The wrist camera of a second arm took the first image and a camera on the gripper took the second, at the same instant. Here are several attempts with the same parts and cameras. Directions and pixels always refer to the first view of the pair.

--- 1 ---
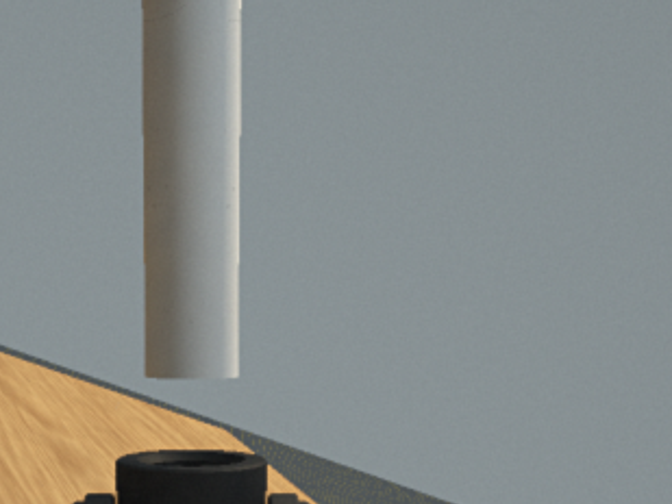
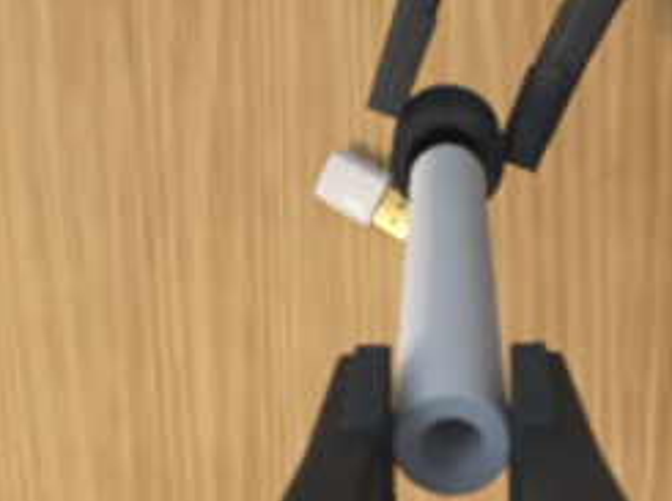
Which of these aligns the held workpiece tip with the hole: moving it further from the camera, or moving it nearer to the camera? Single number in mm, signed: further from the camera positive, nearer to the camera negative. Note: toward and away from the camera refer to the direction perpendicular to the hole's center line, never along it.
0.0
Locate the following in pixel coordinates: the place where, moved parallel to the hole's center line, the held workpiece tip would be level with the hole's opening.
(191, 458)

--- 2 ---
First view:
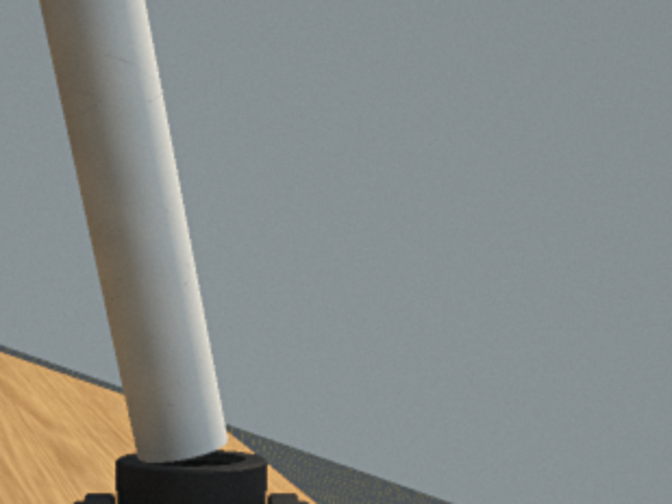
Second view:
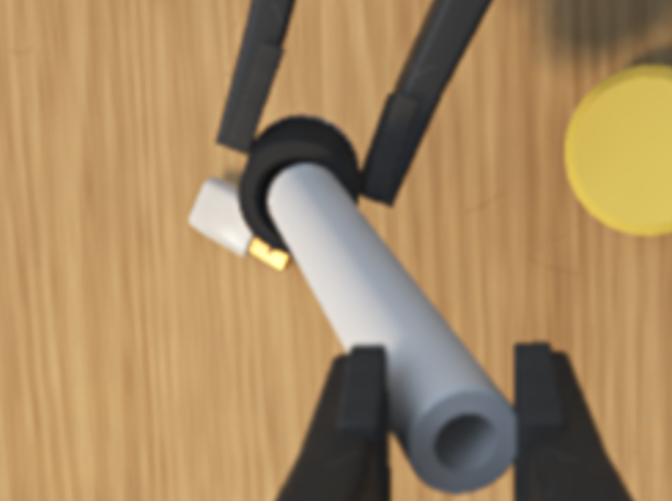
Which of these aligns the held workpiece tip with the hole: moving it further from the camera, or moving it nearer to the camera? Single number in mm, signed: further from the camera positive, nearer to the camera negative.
0.9
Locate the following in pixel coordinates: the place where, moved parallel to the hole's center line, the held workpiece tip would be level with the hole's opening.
(182, 459)

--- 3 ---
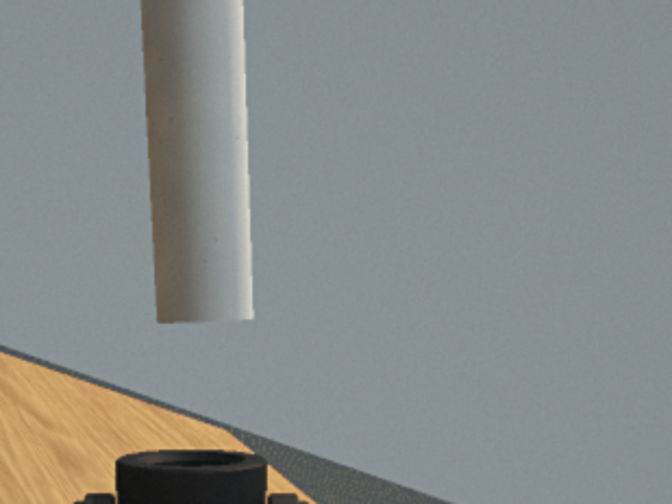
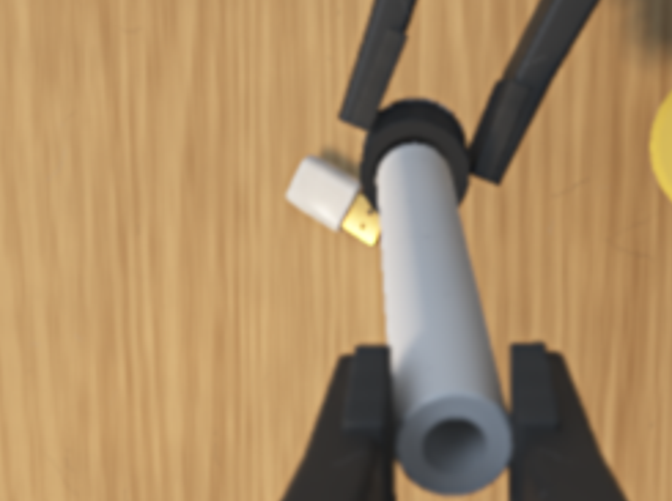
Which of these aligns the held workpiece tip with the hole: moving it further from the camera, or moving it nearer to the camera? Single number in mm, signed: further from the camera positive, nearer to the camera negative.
5.0
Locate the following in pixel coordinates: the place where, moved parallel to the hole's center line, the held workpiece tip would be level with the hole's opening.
(204, 462)

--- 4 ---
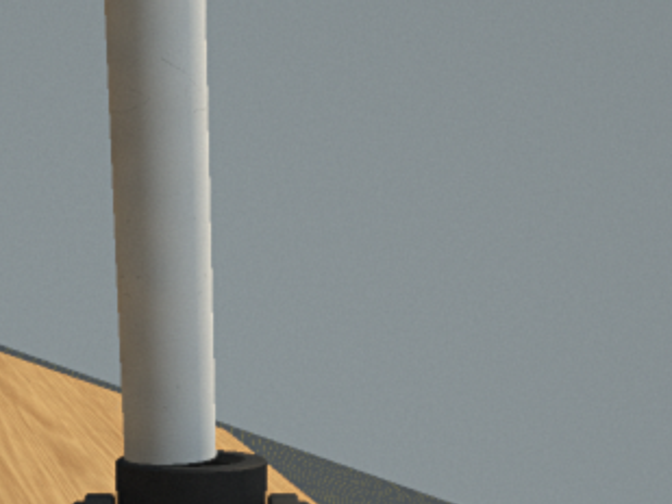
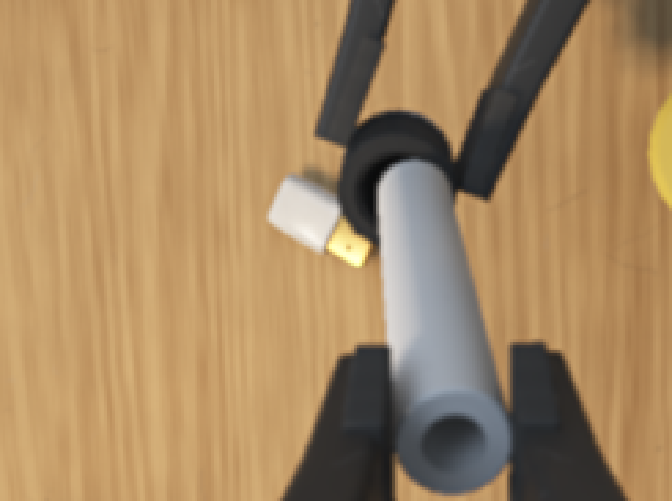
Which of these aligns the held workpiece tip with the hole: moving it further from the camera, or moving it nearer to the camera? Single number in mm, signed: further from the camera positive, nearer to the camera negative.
0.7
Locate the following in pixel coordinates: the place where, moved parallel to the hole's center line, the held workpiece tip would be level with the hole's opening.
(170, 459)
